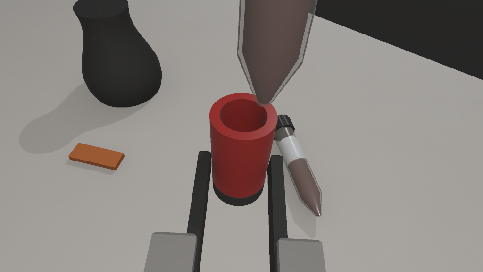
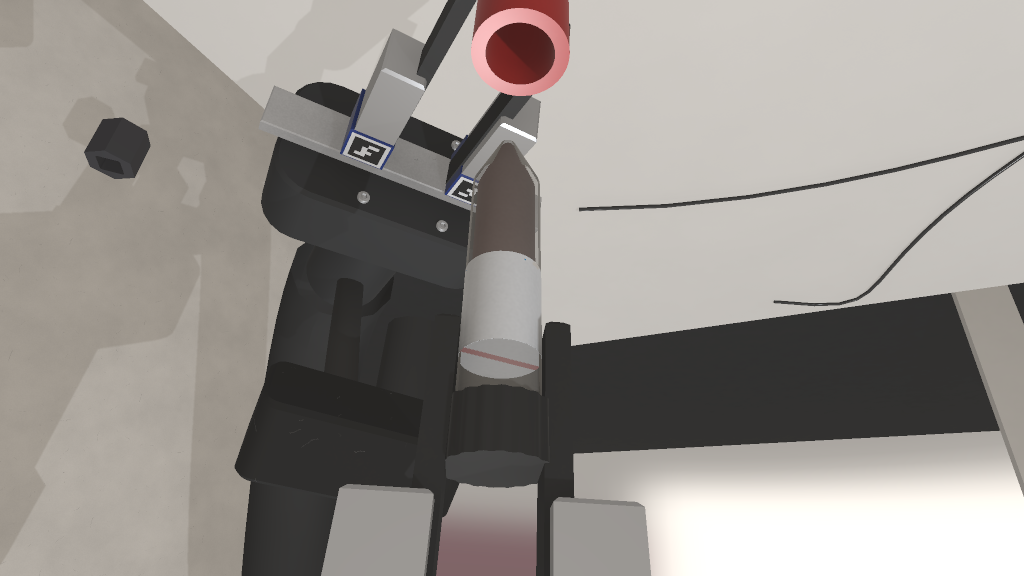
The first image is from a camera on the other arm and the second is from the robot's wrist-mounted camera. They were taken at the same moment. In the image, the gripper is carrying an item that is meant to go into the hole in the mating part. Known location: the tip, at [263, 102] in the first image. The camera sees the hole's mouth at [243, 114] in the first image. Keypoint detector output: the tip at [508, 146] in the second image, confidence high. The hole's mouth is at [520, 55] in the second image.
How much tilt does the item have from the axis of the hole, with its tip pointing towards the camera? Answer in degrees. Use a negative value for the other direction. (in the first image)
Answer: 2
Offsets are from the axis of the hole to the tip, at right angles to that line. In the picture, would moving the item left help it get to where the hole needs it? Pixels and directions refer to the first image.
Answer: Yes
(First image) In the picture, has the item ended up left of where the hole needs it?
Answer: No
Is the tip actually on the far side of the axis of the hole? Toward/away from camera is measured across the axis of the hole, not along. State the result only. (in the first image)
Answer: No
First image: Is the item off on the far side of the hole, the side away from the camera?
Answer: No
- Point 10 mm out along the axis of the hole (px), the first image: [245, 94]
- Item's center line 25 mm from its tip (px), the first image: [275, 19]
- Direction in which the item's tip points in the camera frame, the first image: [-0.05, 0.71, 0.71]
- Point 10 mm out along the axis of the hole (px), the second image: [518, 78]
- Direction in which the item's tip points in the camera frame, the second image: [0.02, -0.82, 0.58]
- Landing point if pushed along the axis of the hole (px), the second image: [510, 101]
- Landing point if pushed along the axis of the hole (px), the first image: [257, 143]
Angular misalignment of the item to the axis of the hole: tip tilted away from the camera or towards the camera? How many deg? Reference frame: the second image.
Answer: Away, 2°
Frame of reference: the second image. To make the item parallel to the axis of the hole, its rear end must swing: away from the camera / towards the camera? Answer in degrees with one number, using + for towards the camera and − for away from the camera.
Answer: -2
